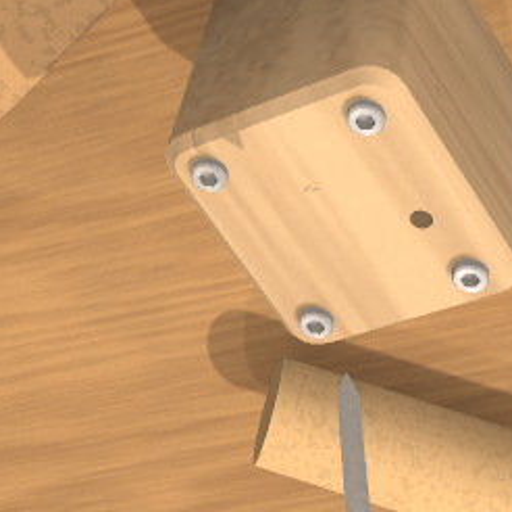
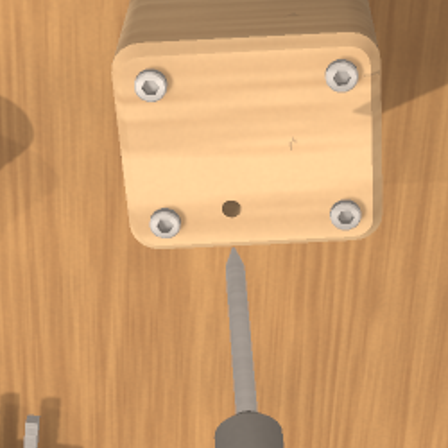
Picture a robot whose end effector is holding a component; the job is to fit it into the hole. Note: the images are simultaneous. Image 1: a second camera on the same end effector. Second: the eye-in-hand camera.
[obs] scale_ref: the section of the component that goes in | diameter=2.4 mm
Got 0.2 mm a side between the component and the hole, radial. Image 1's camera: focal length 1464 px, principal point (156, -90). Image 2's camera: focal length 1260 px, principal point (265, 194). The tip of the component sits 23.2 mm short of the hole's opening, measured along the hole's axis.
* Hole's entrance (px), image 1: (421, 219)
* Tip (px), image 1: (346, 374)
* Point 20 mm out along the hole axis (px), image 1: (411, 344)
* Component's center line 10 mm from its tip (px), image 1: (351, 438)
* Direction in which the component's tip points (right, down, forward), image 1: [0.06, -0.36, 0.93]
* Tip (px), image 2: (233, 247)
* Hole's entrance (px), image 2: (231, 208)
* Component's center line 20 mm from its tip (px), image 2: (243, 366)
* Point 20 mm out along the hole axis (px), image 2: (227, 282)
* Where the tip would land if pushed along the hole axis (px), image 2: (237, 165)
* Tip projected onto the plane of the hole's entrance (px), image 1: (364, 228)
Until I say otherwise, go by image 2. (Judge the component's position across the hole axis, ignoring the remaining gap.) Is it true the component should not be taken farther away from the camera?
No
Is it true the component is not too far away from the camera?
Yes
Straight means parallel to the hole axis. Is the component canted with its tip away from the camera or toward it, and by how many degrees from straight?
Tip toward the camera, 12°
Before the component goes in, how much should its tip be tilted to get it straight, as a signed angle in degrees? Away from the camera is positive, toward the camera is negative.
+12°
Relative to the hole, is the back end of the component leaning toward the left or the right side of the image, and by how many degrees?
Toward the right side, 5 degrees
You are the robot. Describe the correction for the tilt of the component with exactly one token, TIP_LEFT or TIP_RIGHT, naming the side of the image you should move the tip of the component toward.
TIP_RIGHT
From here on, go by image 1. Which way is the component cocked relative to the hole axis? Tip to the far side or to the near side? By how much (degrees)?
10 deg to the far side
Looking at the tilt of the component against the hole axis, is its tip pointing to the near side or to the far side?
Far side
